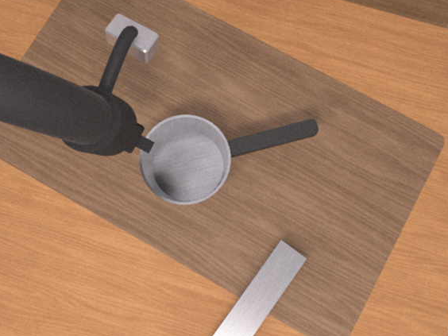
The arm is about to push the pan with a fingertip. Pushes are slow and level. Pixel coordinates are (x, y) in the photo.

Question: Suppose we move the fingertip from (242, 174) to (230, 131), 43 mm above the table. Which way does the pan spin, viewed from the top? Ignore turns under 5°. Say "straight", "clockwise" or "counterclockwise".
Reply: counterclockwise
